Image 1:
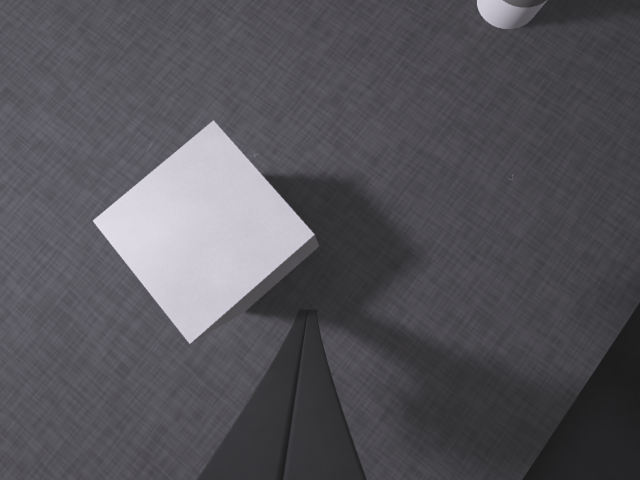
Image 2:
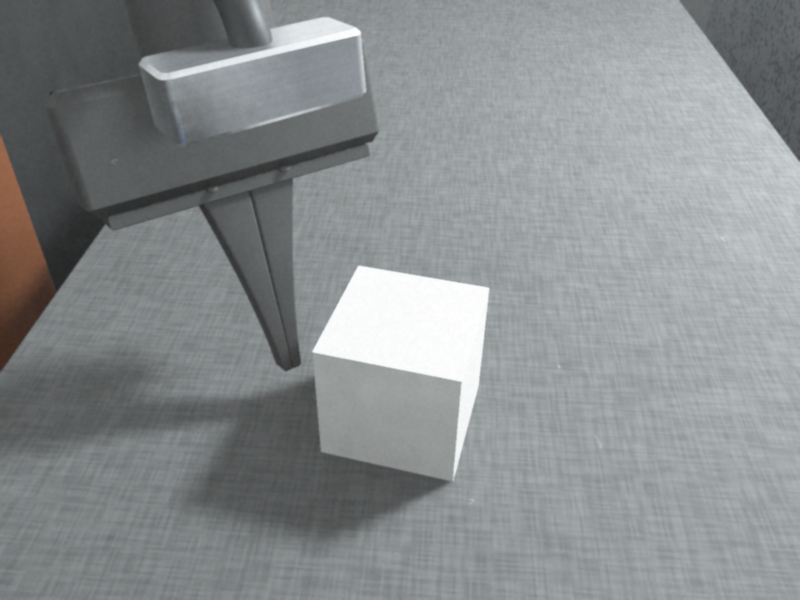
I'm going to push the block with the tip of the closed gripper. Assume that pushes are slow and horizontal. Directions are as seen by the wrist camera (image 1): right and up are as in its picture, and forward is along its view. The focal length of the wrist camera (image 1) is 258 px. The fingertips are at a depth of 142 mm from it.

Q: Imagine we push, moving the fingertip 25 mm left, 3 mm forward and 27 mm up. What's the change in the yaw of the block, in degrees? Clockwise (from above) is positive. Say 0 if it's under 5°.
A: 0

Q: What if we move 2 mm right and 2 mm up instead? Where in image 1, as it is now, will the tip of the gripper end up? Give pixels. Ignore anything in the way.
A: (311, 313)

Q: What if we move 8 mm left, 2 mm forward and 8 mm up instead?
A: (293, 302)

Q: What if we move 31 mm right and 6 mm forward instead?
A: (362, 314)
